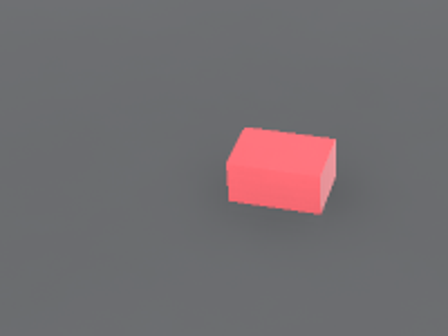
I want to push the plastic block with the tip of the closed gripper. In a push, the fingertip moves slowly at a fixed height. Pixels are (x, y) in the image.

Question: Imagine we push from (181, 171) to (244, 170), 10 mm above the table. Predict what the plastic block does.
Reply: It slides along with almost no turn.

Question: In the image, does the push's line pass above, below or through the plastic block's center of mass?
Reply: Through it

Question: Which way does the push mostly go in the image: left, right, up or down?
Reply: right
